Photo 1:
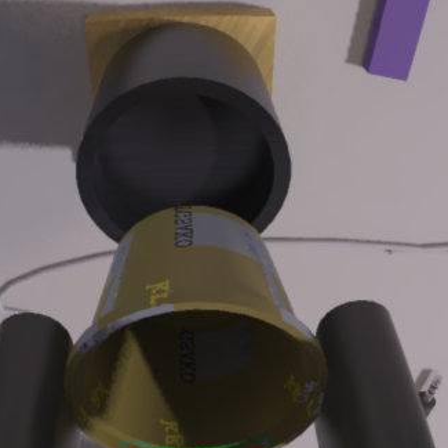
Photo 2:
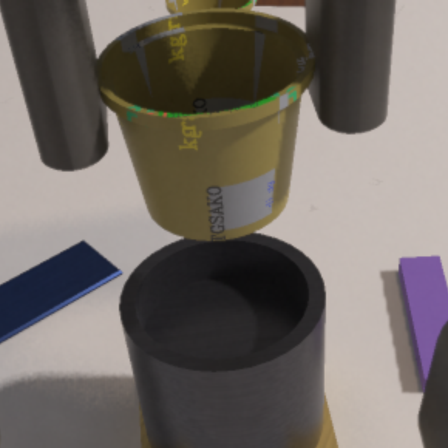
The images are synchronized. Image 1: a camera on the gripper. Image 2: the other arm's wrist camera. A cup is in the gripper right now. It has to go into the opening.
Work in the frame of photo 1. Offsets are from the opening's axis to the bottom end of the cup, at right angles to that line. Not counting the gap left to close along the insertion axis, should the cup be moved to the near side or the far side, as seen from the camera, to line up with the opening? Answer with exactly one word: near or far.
near

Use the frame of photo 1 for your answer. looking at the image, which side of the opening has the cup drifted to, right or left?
right

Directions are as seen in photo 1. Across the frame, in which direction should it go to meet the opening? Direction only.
left
